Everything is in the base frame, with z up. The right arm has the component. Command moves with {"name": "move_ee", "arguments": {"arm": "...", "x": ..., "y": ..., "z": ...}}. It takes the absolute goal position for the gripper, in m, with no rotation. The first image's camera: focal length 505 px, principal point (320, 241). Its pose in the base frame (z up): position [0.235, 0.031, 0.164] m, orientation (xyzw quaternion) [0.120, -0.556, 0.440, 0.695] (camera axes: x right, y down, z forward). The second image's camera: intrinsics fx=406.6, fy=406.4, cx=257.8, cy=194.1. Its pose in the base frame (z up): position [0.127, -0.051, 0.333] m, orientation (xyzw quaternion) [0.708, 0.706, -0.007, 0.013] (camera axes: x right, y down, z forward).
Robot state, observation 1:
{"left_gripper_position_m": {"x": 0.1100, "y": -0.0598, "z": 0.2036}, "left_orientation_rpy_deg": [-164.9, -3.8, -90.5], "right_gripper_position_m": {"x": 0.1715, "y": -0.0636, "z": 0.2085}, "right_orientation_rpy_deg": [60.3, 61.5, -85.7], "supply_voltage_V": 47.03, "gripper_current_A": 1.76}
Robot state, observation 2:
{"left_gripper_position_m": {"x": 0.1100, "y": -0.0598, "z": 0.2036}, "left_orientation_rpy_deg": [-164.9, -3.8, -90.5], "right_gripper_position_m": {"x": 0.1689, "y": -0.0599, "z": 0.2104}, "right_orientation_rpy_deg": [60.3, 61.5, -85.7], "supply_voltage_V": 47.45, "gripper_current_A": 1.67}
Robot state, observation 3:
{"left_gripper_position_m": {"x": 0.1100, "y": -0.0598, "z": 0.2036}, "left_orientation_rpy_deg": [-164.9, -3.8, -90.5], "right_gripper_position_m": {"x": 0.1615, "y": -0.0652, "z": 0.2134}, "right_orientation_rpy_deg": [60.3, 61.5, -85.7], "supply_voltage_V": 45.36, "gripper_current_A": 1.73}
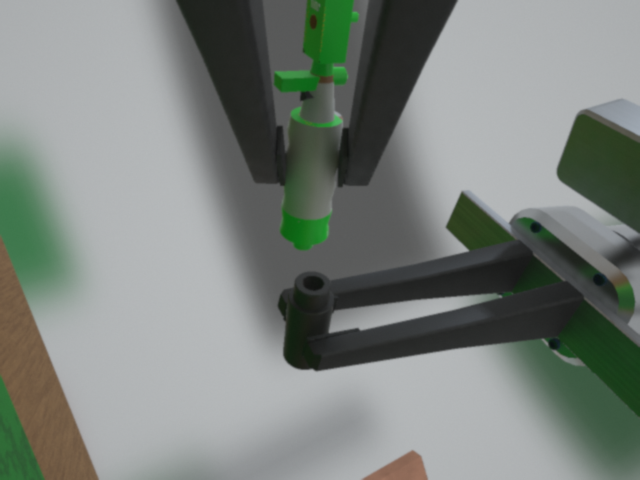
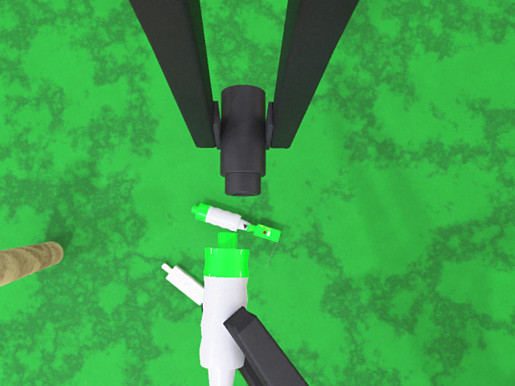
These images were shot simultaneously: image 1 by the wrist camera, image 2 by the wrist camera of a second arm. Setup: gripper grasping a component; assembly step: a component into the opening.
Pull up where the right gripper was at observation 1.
{"x": 0.1715, "y": -0.0636, "z": 0.2085}
